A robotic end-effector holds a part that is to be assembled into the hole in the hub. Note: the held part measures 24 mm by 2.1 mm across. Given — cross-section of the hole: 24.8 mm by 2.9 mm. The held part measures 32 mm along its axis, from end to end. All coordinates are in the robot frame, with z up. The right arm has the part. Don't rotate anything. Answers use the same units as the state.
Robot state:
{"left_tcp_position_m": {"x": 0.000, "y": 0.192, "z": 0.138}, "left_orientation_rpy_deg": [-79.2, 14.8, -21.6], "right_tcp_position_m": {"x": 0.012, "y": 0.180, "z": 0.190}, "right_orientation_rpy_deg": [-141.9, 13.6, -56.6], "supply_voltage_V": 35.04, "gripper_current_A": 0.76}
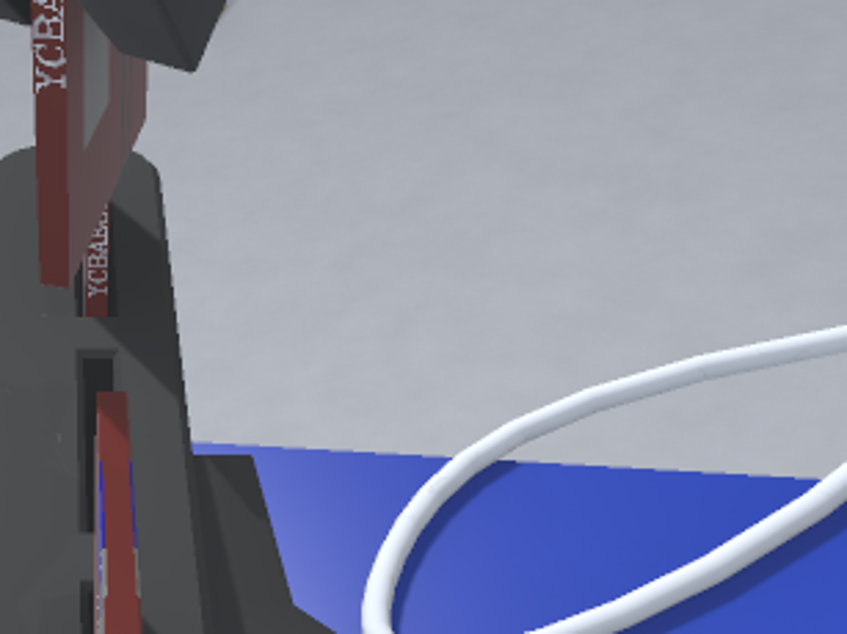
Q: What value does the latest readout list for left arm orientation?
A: [-79.2, 14.8, -21.6]
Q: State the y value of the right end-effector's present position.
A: 0.180 m
